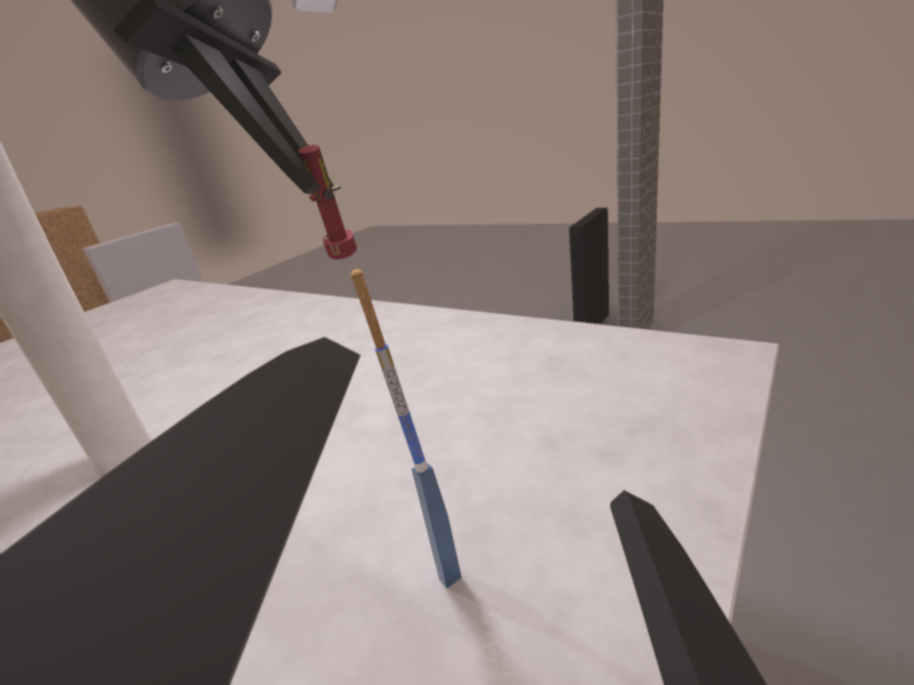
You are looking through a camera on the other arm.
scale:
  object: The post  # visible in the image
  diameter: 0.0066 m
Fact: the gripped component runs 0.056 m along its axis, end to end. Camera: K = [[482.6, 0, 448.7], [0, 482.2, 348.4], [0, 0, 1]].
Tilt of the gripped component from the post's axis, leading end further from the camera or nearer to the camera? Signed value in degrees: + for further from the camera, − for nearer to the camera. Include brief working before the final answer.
If it were straight, the gripped component would be seen about 76° from end-on
It's seen about 61° from end-on
Its tail end leans 76 - 61 = 15° nearer to the camera, so its leading end points further from the camera
So: 15
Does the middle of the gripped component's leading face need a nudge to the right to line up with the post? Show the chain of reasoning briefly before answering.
Leading end at (342, 251), post at (355, 270)
Gap along the axis ≈ 13.0 mm
Pushed straight on, it lands at (350, 273)
Its miss has a component of 6.0 px to the left
Scale that way ≈ 1.81 px/mm
Offset = 6.0 / 1.81 = 3.3 mm
So: Yes
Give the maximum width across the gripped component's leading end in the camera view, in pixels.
30 px
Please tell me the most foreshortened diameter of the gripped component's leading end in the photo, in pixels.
15 px
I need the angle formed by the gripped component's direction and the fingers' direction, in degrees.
39°
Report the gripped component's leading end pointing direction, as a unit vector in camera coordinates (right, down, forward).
[0.13, 0.72, 0.68]
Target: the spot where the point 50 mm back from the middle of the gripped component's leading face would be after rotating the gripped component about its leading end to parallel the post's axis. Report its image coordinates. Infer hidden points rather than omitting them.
(309, 155)
